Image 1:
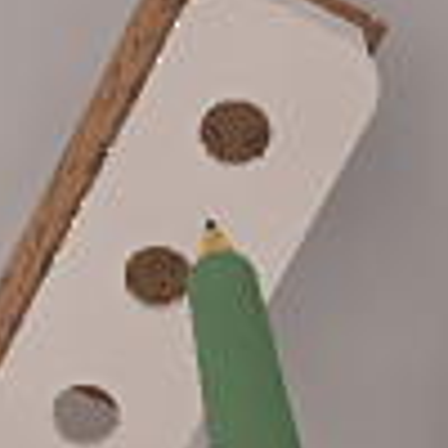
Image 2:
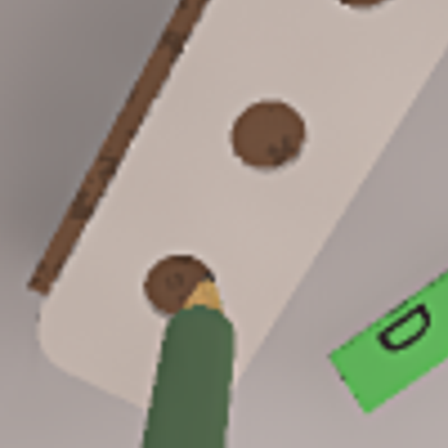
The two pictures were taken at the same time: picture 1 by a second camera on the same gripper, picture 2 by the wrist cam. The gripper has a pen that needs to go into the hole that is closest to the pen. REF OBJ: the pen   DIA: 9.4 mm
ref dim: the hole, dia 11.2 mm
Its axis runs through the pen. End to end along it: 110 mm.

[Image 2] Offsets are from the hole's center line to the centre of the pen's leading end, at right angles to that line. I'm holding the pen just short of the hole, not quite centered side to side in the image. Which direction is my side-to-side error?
Rightward.
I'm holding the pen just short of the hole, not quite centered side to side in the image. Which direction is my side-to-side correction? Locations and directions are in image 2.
Leftward.
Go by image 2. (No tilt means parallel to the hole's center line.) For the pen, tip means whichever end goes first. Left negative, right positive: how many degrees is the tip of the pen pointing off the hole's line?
6°
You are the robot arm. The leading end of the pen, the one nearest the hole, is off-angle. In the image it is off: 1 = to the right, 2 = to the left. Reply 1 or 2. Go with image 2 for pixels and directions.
1
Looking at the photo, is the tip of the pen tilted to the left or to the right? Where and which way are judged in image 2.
To the right.
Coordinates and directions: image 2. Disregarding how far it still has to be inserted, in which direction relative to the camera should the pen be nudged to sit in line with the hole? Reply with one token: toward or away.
away
